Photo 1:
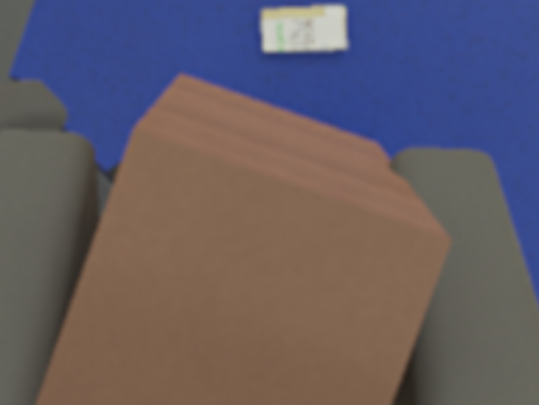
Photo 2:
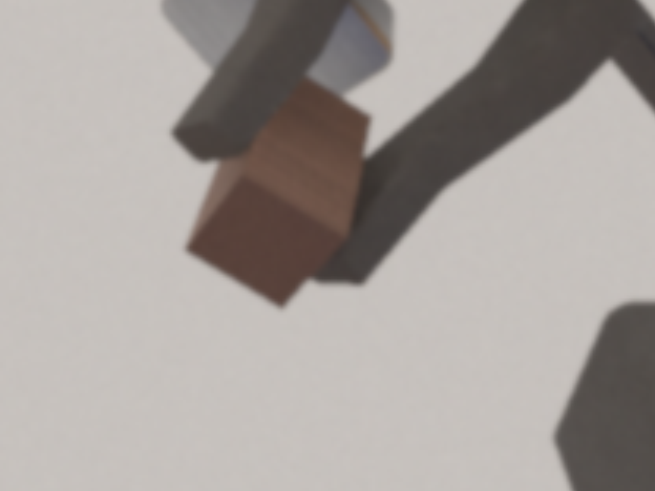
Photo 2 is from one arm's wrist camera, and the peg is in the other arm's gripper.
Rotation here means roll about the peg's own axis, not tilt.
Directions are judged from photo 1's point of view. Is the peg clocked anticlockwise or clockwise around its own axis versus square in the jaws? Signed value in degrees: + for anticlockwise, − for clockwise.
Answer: -17

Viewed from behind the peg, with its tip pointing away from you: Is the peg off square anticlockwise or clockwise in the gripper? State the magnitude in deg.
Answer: clockwise, 17 degrees

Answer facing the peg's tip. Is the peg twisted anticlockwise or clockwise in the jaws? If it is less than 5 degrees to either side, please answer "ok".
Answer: anticlockwise

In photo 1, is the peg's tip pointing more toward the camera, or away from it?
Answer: away

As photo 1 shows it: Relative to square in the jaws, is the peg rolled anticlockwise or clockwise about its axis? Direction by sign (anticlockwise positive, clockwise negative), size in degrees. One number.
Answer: -17

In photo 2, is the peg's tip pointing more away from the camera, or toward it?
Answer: toward
